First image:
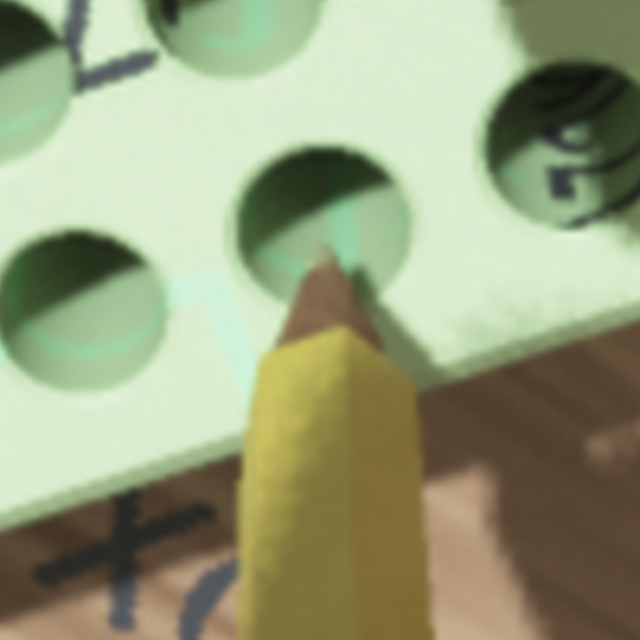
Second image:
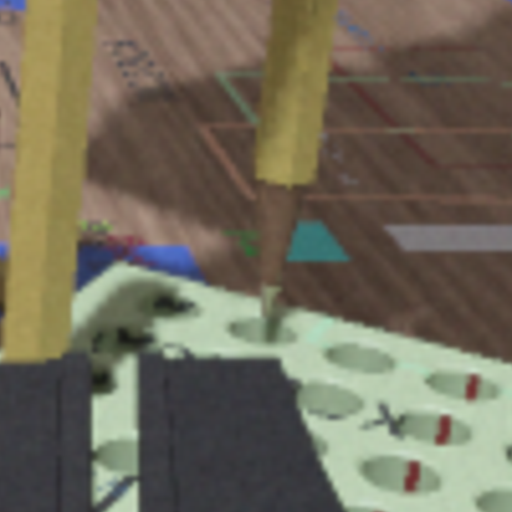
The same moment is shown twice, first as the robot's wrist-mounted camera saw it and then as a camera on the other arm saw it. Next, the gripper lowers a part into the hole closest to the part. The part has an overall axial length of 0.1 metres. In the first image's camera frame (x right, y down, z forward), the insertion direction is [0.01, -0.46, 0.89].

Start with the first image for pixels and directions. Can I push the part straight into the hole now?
Yes. It's lined up and straight, so guide it straight in.
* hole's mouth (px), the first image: (324, 234)
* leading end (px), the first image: (325, 250)
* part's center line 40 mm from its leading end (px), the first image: (332, 607)
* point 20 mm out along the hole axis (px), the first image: (327, 391)
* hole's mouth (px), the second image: (262, 329)
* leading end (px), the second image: (265, 317)
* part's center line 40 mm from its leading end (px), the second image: (302, 21)
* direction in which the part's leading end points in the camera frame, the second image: [-0.08, 0.93, 0.35]
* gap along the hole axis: 1.6 mm
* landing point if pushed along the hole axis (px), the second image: (263, 328)
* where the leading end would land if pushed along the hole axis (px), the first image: (325, 239)
